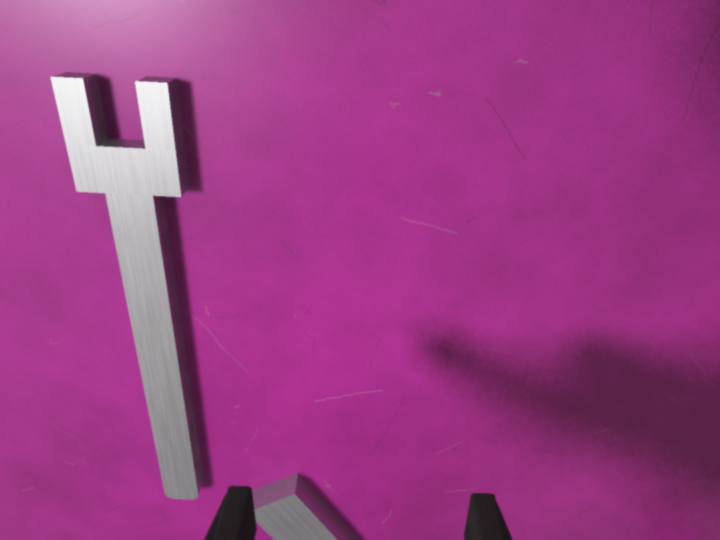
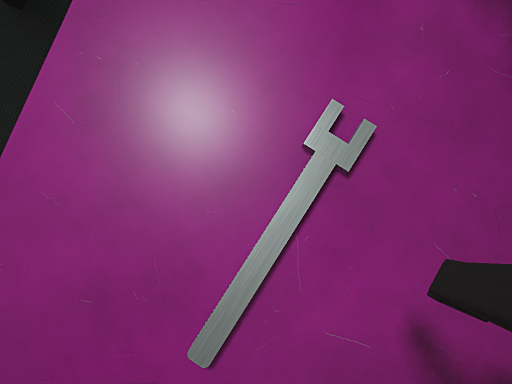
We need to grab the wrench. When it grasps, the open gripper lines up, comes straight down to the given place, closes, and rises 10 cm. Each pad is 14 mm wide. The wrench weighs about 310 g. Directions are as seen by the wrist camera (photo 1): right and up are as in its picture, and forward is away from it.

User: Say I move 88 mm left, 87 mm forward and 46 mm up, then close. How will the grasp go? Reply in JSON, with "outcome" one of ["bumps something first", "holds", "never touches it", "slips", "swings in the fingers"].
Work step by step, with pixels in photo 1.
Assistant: Open fingertips: (82, 302) and (210, 305)
Their height above the table: 6 mm
Way in: clear.
The fingers overlap it by 4 mm from their tips.
Width at the pads: 17 mm
Once gripped, the pads press on it head-on.
Weight: about 310 g
Center of mass: (154, 311), 4 mm horizontally from the middle of where it's gripped
The pads can hold that.
Answer: {"outcome": "holds"}
